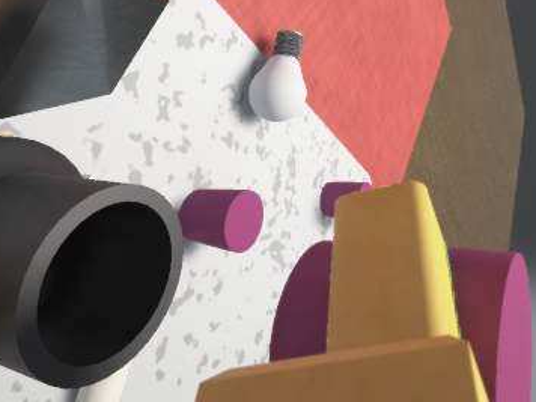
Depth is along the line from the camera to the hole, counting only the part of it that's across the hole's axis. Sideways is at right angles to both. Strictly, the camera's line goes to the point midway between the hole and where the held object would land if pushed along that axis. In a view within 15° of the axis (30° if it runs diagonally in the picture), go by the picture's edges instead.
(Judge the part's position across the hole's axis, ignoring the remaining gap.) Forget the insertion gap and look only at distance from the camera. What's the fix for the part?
Move it toward the camera.
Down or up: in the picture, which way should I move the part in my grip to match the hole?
down
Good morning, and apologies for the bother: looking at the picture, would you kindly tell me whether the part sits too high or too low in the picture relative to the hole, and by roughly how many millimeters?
Too high, by 1 mm
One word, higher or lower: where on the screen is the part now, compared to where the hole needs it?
higher
